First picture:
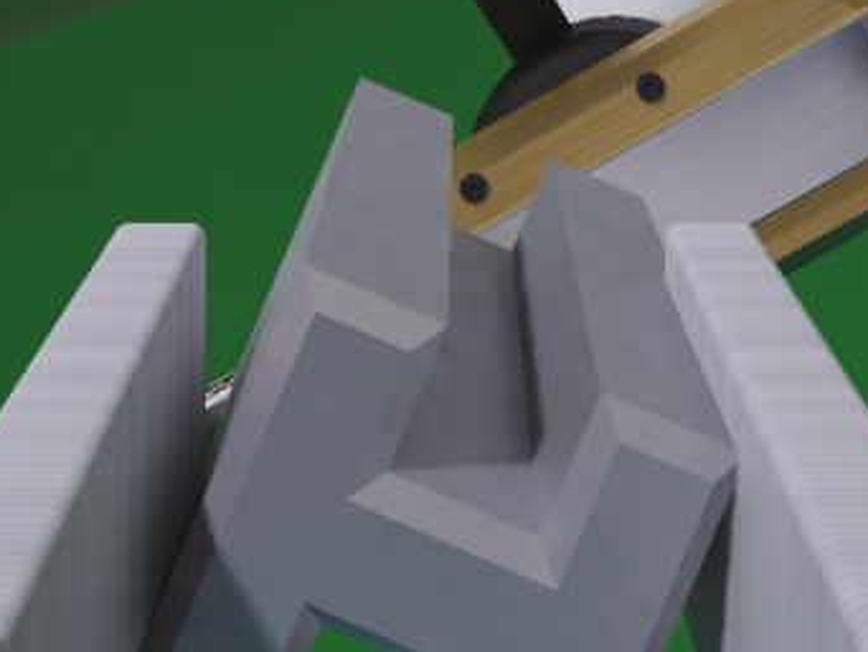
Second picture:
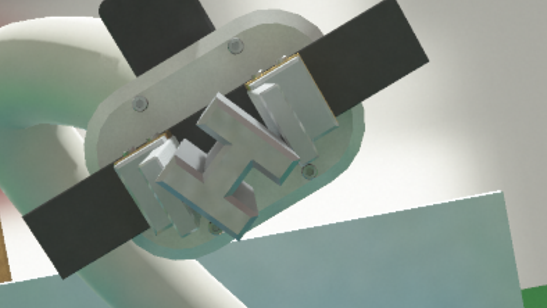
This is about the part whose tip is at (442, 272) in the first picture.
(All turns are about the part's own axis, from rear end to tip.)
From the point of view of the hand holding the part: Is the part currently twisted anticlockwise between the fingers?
no
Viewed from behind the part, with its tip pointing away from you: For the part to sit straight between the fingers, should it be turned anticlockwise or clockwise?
anticlockwise
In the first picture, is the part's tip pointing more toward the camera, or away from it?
away
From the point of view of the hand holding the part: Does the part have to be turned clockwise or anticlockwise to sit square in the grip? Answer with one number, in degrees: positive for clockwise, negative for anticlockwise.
-23
